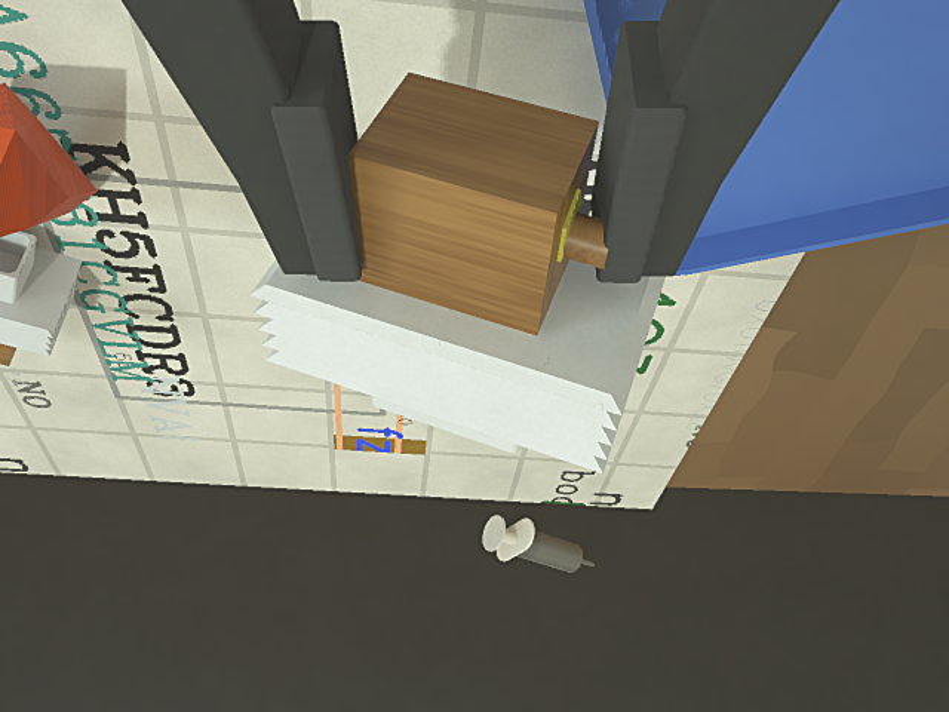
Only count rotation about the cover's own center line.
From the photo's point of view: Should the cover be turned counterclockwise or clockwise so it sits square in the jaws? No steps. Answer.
counterclockwise
